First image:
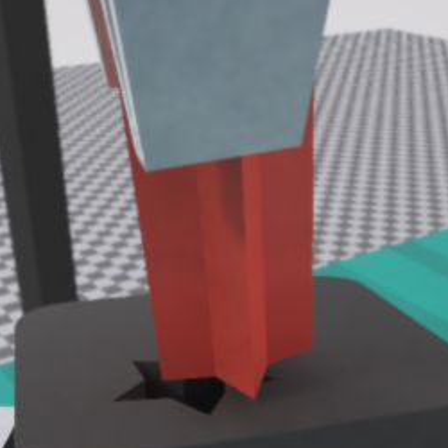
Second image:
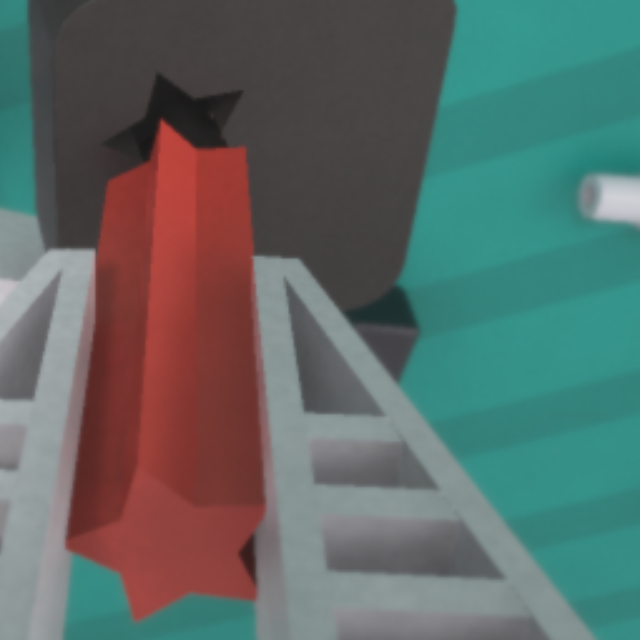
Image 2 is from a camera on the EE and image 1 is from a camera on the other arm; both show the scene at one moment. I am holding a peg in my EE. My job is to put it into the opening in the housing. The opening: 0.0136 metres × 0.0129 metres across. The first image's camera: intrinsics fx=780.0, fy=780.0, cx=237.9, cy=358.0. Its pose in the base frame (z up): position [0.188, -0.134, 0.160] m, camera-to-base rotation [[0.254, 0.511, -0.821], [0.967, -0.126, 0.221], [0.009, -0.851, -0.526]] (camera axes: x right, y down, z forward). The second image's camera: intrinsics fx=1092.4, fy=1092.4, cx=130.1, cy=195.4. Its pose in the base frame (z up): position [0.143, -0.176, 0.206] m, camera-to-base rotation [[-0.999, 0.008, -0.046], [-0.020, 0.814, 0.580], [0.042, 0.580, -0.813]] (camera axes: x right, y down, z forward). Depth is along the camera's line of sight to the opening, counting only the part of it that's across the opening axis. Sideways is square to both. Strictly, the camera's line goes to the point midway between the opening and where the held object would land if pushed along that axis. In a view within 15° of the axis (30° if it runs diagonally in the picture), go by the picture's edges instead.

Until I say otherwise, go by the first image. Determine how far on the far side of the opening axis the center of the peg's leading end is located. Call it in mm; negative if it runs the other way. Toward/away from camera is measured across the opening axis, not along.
+0.6

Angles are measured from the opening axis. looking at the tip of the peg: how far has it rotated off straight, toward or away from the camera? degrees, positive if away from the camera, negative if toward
+15.9°

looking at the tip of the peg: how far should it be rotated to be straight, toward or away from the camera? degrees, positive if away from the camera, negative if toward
-15.9°

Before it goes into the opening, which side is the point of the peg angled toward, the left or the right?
It's angled toward the right.

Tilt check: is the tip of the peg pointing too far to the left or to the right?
right
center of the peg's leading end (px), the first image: (232, 349)
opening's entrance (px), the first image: (190, 379)
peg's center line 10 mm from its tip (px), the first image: (224, 244)
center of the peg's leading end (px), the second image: (182, 183)
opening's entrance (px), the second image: (178, 136)
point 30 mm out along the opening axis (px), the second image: (287, 371)
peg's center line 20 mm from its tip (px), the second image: (178, 317)
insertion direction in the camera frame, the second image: [-0.21, -0.57, 0.79]
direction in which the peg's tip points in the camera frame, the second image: [0.05, -0.50, 0.86]
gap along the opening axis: 2.2 mm
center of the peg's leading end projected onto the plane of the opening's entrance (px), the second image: (176, 169)
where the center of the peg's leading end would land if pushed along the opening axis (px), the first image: (233, 374)

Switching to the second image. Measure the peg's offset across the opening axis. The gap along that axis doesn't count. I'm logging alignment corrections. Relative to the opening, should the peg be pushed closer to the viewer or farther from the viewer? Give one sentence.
It should be pushed closer to the viewer.

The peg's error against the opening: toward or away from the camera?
Away

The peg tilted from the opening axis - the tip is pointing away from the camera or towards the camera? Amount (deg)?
10.8° away
